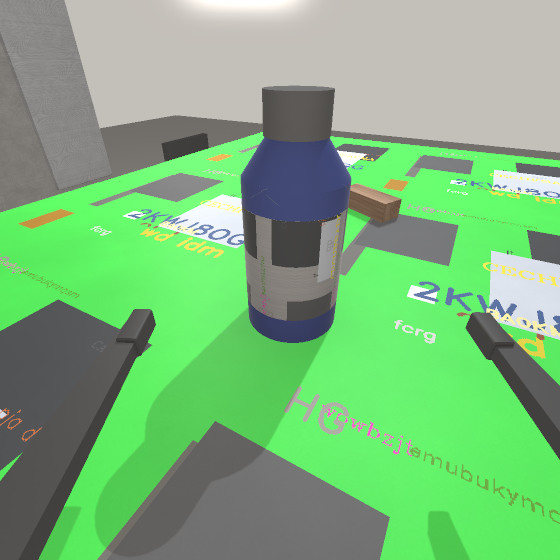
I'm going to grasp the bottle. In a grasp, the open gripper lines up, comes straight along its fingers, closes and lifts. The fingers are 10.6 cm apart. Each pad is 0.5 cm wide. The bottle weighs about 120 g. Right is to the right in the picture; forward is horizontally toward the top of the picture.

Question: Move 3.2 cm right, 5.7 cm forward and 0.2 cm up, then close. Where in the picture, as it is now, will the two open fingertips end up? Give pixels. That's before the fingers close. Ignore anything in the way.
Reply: [258, 237] and [480, 239]

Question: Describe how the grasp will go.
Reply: A finger hits the bottle on the way in.

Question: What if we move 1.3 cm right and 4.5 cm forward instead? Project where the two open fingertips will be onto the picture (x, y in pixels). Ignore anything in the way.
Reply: [214, 252] and [448, 254]

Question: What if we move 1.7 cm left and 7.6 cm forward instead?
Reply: [168, 223] and [368, 225]

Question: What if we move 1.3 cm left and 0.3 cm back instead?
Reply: [111, 323] and [432, 326]

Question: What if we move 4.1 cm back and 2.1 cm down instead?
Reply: [123, 475] and [514, 480]
